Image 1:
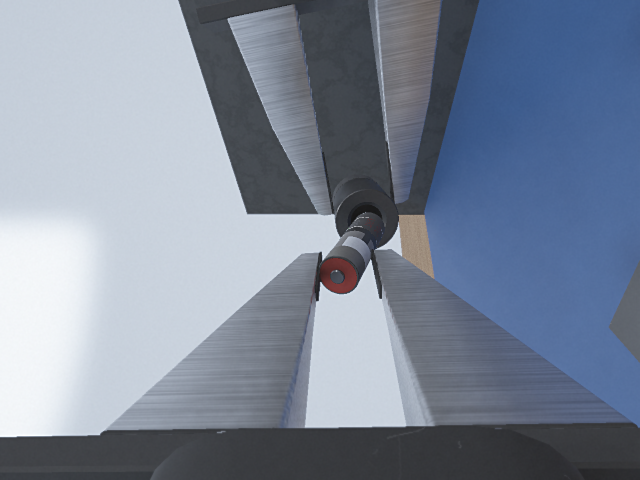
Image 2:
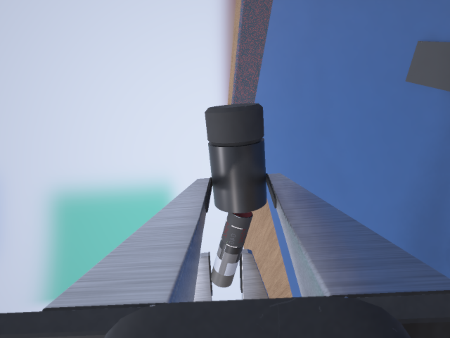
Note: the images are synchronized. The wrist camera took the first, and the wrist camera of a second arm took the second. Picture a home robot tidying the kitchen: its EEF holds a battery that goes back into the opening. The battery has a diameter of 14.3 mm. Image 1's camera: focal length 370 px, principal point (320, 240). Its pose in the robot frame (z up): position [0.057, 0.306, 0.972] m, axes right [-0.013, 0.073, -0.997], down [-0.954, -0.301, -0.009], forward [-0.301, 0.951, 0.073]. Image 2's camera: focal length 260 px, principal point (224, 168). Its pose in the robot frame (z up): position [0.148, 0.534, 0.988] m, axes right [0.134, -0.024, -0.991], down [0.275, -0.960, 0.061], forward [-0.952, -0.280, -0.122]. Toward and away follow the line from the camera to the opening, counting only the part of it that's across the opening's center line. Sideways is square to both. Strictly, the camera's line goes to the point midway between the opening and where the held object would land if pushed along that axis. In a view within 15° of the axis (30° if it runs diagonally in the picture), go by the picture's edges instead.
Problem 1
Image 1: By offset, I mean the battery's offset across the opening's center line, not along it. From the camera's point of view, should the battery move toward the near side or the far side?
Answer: Toward the near side.

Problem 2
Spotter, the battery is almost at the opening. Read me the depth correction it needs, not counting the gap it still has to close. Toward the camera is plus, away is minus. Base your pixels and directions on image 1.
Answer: +1 mm

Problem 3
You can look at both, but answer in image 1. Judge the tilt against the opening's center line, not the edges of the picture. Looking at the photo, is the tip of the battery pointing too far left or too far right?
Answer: It's pointing too far right.

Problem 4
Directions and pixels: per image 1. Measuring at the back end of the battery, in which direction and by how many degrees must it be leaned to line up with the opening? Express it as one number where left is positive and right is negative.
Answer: -18°
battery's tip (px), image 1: (369, 227)
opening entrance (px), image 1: (367, 220)
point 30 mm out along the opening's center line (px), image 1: (375, 240)
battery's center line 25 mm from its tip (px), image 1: (355, 247)
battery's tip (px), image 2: (241, 211)
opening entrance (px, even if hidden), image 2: (240, 201)
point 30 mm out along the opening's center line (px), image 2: (243, 247)
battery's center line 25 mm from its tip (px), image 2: (230, 247)
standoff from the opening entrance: 7 mm
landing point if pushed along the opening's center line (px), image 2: (240, 200)
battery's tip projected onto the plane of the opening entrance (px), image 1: (367, 223)

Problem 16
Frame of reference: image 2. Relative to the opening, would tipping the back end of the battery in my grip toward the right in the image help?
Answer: Yes
